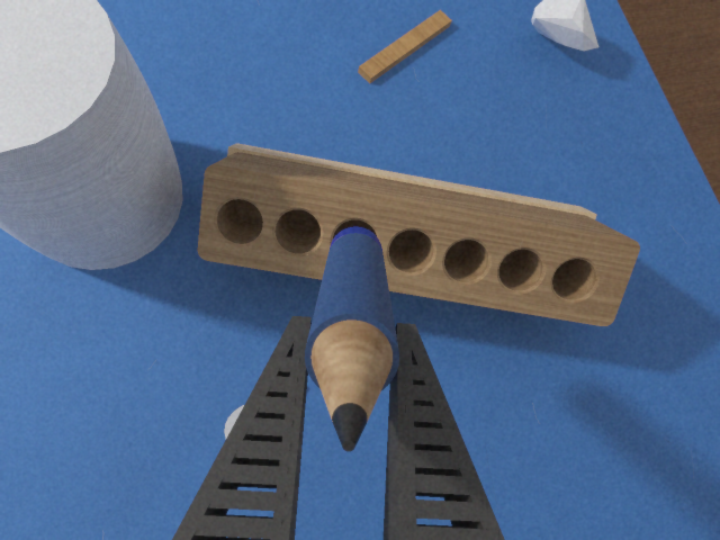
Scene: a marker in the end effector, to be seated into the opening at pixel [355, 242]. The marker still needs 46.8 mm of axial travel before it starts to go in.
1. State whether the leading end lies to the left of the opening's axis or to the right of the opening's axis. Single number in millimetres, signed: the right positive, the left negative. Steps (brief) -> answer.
Leading end at [355, 252], opening at [355, 242]
Gap along the axis ≈ 46.8 mm
Pushed straight in, it lands at [354, 221]
Its miss has a component of 0.4 px to the left
Scale that way ≈ 2.31 px/mm
Offset = 0.4 / 2.31 = 0.2 mm
Answer: -0.2
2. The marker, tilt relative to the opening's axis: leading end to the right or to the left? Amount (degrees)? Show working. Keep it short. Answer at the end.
Leading end at [355, 252]
50 mm back along its center line: [354, 300]
If it were straight, that would be at [358, 308]
The difference has a component of 4.1 px to the left
At about 3.92 px/mm, that's 4.1 / 3.92 = 1.0 mm
Its back end leans asin(1.0 / 50) = 1° that way, so its leading end points to the right
Answer: right, 1°
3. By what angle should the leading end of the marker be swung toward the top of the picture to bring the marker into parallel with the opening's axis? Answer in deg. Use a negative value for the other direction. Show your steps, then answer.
Leading end at [355, 252]
50 mm back along its center line: [354, 300]
If it were straight, that would be at [358, 308]
The difference has a component of 7.7 px toward the top of the picture
At about 3.64 px/mm, that's 7.7 / 3.64 = 2.1 mm
Its back end leans asin(2.1 / 50) = 2° that way, so its leading end points toward the bottom of the picture
Answer: 2
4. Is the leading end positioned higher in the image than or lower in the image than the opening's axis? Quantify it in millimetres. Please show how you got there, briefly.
Leading end at [355, 252], opening at [355, 242]
Gap along the axis ≈ 46.8 mm
Pushed straight in, it lands at [354, 221]
Its miss has a component of 21.3 px toward the top of the picture
Scale that way ≈ 2.24 px/mm
Offset = 21.3 / 2.24 = 9.5 mm
Answer: higher, 9.5 mm
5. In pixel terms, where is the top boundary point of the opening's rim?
[355, 220]
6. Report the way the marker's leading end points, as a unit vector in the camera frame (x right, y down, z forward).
[0.00, -0.28, 0.96]
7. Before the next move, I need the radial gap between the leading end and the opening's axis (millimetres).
9.5 mm
